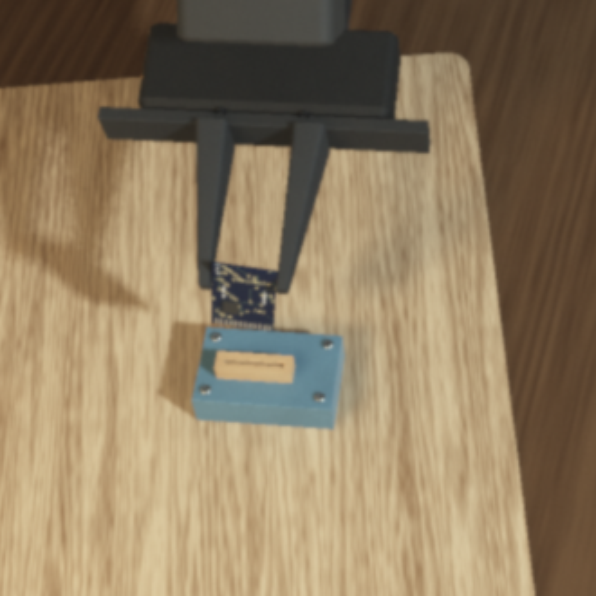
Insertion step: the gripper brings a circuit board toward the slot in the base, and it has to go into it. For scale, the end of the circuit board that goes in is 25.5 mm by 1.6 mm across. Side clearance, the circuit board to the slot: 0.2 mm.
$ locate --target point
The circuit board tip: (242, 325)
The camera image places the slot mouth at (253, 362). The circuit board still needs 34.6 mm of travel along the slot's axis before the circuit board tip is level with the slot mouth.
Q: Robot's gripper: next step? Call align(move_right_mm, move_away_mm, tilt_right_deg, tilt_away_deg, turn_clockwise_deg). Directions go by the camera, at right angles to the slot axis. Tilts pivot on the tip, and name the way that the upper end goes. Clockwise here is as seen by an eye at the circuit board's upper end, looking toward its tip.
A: align(1.4, 4.6, -8, 2, 0)
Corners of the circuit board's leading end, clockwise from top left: (211, 319), (273, 328), (273, 331), (211, 323)
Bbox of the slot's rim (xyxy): [223, 358, 284, 366]
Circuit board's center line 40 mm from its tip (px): (244, 267)
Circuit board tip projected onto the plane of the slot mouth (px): (252, 372)
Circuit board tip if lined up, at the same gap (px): (244, 316)
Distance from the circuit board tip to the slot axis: 4.8 mm
